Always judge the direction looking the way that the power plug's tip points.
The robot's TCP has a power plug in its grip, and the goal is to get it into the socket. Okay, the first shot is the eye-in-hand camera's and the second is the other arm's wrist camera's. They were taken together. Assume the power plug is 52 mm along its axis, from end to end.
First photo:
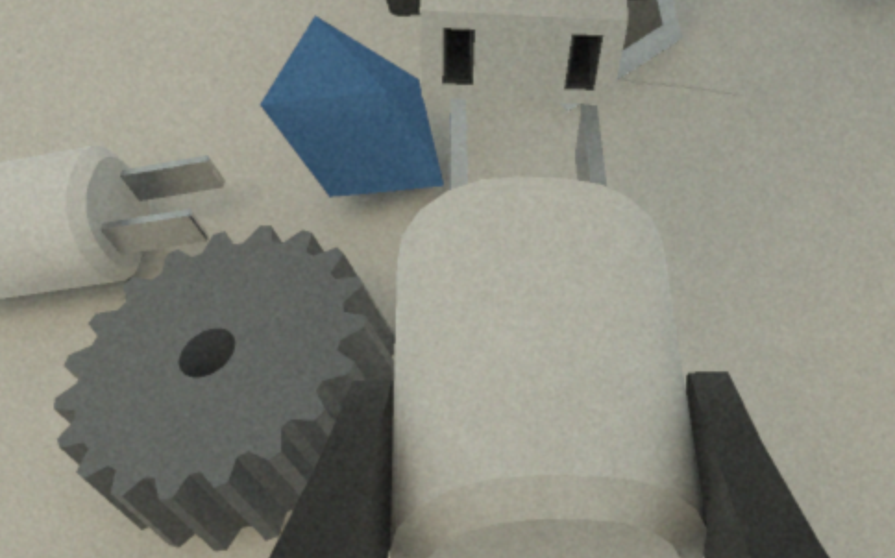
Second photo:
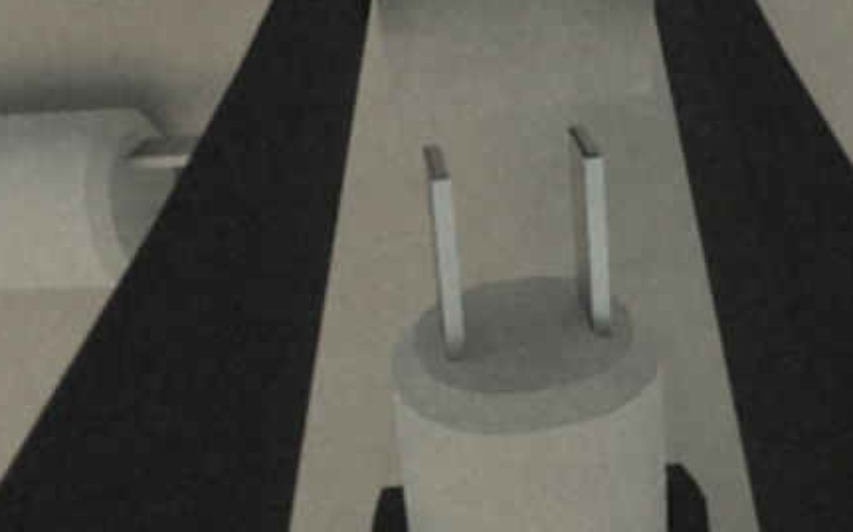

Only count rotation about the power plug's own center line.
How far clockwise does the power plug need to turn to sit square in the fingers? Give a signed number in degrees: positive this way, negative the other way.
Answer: -6
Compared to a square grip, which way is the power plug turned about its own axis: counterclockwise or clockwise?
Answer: Clockwise
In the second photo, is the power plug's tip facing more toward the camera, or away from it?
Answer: Toward
